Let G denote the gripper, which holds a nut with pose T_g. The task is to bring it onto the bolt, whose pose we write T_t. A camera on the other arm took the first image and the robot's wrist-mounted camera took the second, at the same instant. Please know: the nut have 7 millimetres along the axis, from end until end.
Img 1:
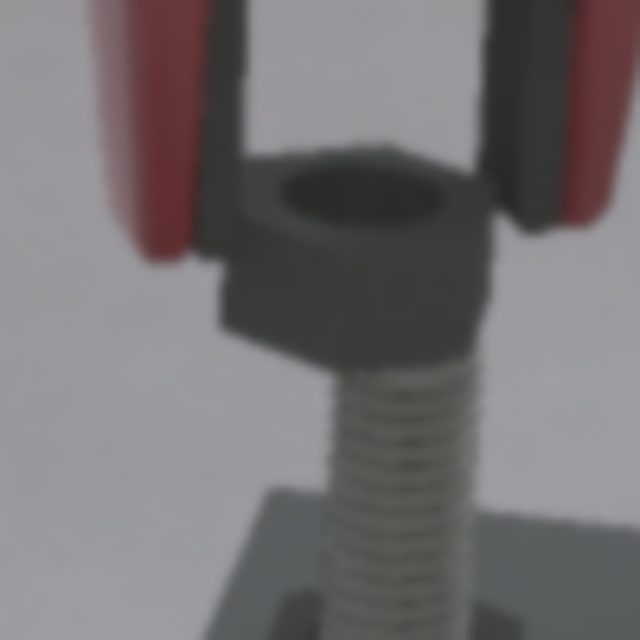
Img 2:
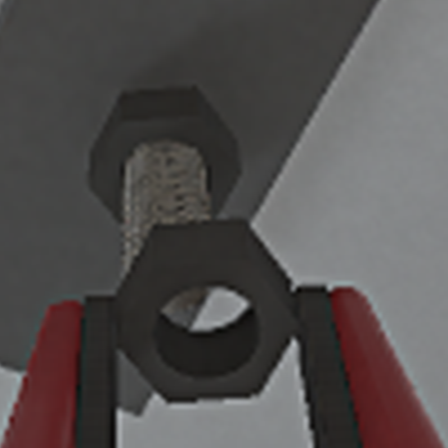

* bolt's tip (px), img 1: x=408, y=342
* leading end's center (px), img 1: x=355, y=319
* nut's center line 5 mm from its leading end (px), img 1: x=360, y=228
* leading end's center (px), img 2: x=203, y=286
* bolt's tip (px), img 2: x=168, y=276
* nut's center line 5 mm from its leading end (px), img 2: x=206, y=320
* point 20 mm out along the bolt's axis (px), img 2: x=173, y=435
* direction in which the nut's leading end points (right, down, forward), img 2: [-0.03, -0.39, 0.92]
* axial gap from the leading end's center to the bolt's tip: 1.5 mm
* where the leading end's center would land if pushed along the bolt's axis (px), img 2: x=202, y=276
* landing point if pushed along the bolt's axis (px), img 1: x=354, y=346
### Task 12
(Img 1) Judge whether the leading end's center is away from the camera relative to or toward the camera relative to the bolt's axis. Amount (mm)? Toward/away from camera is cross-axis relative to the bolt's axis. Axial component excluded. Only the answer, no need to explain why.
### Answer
0.9 mm toward
